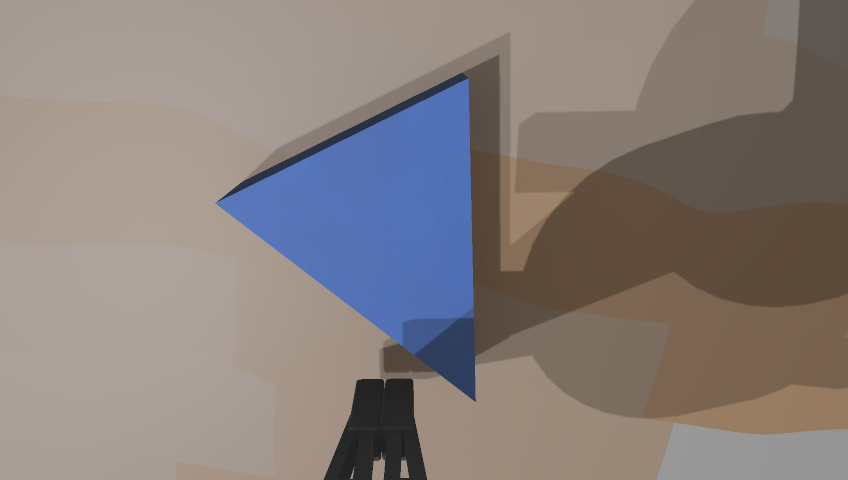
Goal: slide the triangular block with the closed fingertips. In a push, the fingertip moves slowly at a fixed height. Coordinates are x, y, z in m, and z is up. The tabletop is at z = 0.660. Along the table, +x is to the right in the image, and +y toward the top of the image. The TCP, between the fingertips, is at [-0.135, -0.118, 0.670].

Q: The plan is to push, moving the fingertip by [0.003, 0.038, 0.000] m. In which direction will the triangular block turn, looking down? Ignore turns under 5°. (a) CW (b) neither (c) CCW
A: c
